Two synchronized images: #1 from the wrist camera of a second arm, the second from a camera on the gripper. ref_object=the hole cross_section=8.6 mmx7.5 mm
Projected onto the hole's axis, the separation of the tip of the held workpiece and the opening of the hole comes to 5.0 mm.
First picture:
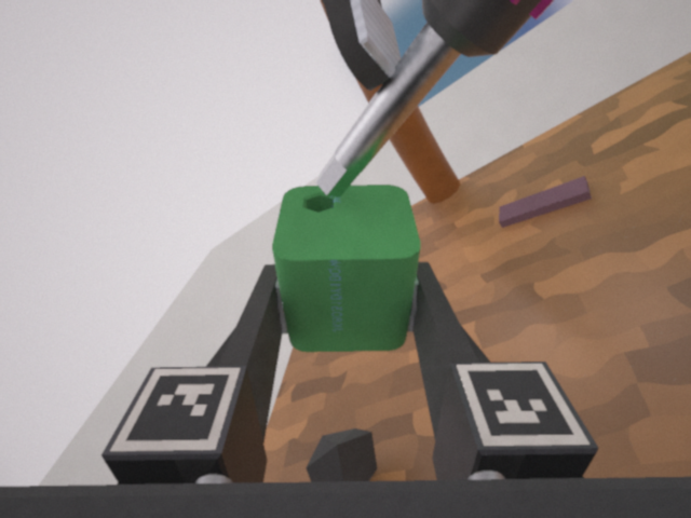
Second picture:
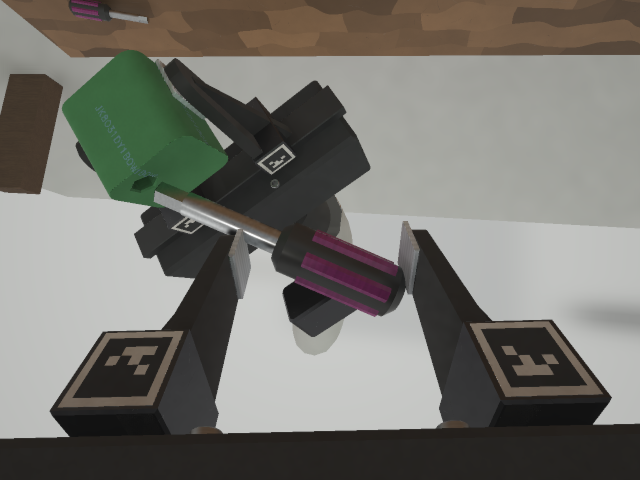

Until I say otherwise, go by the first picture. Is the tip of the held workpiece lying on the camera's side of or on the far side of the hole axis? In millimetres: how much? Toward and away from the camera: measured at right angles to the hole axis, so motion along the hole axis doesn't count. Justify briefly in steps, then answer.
The first picture: tip at (329, 186), hole at (319, 201)
The second picture: tip at (159, 191), hole at (145, 184)
Let g be the gap along the axis, d the offset away from the first picture's camera, and s the offset to the right in the first picture
s ≈ 2.8 mm
In the first picture it looks 3.8 mm out along the axis: 0.84 g + 0.54 d - 0.01 s = 3.8
In the second picture it looks 4.0 mm out along the axis: 0.88 g - 0.4 d - 0.26 s = 4.0
Solving: g = 5.0 mm, d = -0.7 mm
Answer: Camera's side, 0.7 mm

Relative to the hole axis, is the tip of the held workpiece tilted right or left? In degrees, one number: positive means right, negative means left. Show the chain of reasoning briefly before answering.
Tip at (329, 186)
30 mm back along its center line: (402, 92)
If it were straight, that would be at (322, 56)
The difference has a component of 76.3 px right
At about 4.94 px/mm, that's 76.3 / 4.94 = 15.4 mm
Its back end leans asin(15.4 / 30) = 31° that way, so its tip points left
Answer: -31

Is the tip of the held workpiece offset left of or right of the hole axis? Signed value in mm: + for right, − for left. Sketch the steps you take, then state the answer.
Tip at (329, 186), hole at (319, 201)
Gap along the axis ≈ 5.0 mm
Pushed straight in, it lands at (329, 202)
Its miss has a component of 10.3 px right
Scale that way ≈ 3.76 px/mm
Offset = 10.3 / 3.76 = 2.7 mm
Answer: 2.7

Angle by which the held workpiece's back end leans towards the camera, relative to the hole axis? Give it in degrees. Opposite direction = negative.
16

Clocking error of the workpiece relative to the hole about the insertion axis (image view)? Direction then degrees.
CW 8 deg

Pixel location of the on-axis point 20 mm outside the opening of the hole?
(314, 128)

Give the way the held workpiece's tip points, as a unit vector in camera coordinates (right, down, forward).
[-0.52, 0.49, 0.70]

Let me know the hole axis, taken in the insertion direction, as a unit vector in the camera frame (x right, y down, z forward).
[0.01, 0.75, 0.66]

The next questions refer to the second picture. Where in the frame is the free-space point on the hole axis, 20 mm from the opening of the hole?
(174, 234)

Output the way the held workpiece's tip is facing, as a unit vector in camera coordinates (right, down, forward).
[-0.92, -0.40, 0.00]

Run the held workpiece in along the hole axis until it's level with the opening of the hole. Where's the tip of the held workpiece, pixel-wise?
(152, 179)

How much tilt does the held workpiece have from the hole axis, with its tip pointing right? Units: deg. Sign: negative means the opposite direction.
-34

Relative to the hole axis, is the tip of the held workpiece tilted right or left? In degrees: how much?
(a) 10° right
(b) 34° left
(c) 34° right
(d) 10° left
b
